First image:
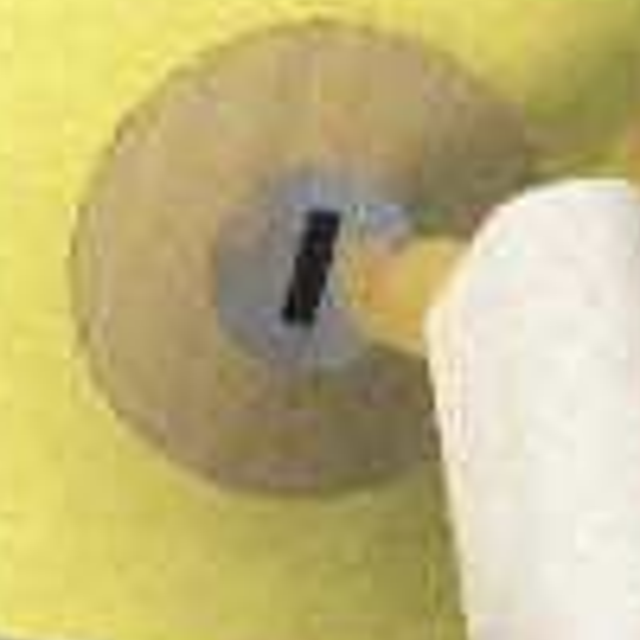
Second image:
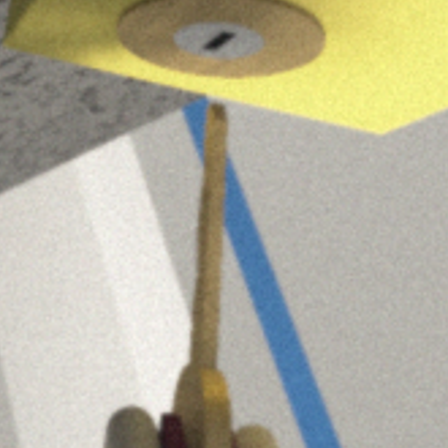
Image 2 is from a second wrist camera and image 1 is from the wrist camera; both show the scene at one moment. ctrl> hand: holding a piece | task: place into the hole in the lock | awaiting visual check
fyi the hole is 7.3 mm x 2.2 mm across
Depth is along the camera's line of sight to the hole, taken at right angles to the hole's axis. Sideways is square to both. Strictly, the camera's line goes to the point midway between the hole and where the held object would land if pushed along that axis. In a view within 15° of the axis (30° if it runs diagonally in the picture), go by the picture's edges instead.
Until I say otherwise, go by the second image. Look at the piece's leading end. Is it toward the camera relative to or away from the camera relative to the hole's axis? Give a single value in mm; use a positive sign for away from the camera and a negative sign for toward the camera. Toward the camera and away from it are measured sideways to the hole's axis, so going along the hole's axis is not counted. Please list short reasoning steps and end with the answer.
The second image: tip at (215, 105), hole at (218, 41)
The first image: tip at (354, 261), hole at (311, 268)
Let g be the gap along the axis, d the offset away from the second image's camera, and s the offset to the right in the second image
s ≈ -0.4 mm
In the second image it looks 8.7 mm out along the axis: 0.92 g + 0.39 d = 8.7
In the first image it looks -1.4 mm across the axis (down is positive): -0.77 d + 0.63 s = -1.4
Solving: g = 8.8 mm, d = 1.5 mm
Answer: 1.5

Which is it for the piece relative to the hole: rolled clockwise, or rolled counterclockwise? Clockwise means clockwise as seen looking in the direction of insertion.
counterclockwise

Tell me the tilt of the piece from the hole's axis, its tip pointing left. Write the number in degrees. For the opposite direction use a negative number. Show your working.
Tip at (215, 105)
30 mm back along its center line: (202, 359)
If it were straight, that would be at (215, 361)
The difference has a component of 13.8 px left
At about 8.69 px/mm, that's 13.8 / 8.69 = 1.6 mm
Its tail end leans asin(1.6 / 30) = 3° that way, so its tip points right
Answer: -3
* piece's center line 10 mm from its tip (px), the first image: (417, 279)
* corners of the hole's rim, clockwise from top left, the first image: (309, 206), (344, 213), (313, 328), (279, 322)
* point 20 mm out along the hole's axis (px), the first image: (411, 316)
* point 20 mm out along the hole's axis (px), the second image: (219, 187)
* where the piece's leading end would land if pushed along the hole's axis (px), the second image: (215, 44)
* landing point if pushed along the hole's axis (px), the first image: (313, 243)
